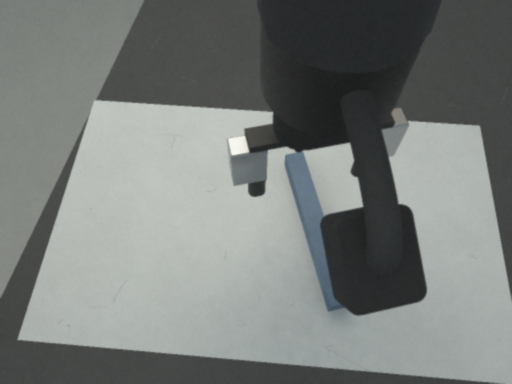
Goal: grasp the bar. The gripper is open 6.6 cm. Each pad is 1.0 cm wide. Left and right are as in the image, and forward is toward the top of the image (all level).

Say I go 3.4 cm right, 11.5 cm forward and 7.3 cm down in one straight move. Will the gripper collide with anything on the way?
No.
